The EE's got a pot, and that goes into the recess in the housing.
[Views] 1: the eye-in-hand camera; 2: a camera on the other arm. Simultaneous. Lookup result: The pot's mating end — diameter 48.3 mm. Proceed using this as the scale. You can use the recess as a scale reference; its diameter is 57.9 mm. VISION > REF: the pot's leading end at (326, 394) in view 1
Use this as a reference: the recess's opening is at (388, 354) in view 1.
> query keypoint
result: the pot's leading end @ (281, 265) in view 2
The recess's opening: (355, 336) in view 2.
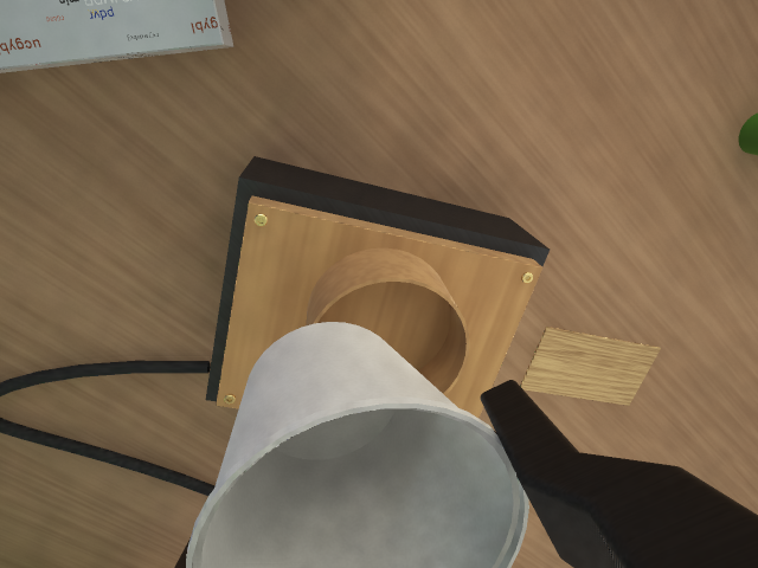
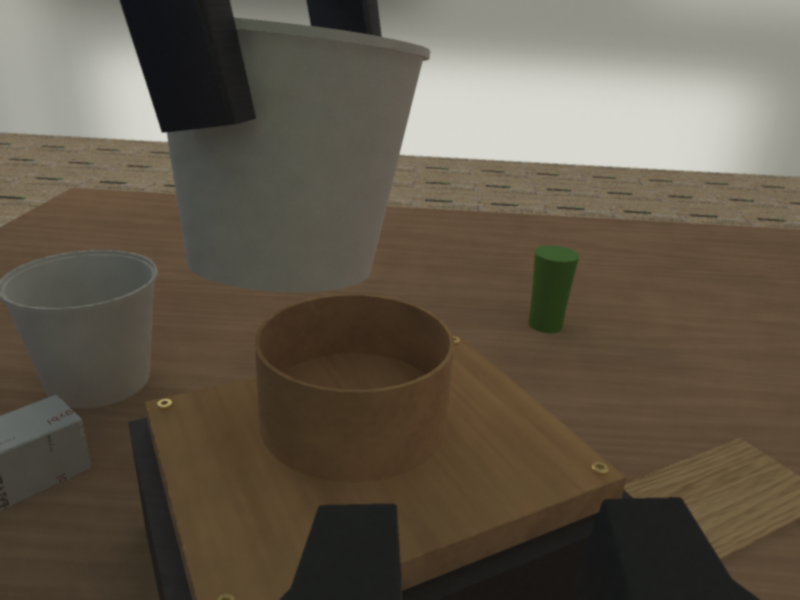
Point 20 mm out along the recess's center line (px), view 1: (396, 386)
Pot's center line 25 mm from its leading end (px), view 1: (341, 446)
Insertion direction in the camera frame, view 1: [-0.11, -0.42, 0.90]
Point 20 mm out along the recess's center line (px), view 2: (356, 276)
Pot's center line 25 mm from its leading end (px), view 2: (285, 171)
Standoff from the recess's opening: 27.7 mm
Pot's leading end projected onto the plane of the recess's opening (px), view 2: (284, 353)
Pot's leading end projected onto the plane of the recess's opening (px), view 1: (325, 347)
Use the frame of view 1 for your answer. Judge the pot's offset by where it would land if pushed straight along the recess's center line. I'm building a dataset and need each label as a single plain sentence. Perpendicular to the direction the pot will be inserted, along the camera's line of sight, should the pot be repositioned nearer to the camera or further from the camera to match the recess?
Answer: It should be repositioned further from the camera.
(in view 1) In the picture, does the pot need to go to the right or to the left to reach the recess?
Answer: It needs to go to the right.
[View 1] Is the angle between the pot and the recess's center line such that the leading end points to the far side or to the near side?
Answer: Far side
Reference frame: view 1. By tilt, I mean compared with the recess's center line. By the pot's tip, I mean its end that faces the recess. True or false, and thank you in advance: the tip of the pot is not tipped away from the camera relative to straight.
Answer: False
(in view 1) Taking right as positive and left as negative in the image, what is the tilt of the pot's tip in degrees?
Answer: -8°
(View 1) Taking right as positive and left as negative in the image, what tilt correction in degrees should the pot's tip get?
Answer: 8°
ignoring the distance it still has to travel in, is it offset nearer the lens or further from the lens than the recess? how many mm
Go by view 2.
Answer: nearer the lens, 9.5 mm
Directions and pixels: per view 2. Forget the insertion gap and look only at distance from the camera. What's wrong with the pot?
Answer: Too close to the camera.
